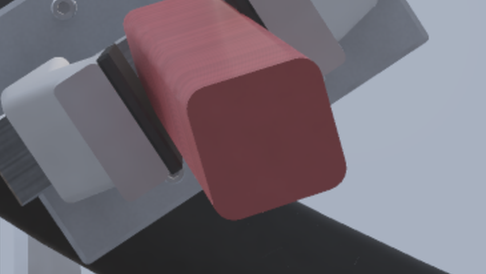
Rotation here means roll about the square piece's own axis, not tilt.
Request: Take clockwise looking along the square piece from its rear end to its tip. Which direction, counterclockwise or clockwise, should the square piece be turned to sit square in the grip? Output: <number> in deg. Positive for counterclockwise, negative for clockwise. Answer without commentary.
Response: -17

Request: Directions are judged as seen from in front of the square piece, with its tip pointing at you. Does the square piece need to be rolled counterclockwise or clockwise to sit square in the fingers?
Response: Counterclockwise

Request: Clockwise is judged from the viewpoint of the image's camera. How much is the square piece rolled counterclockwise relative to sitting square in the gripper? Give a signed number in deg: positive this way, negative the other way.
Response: -17

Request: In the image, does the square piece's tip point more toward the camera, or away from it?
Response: Toward

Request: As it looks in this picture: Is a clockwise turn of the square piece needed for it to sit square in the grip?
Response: No
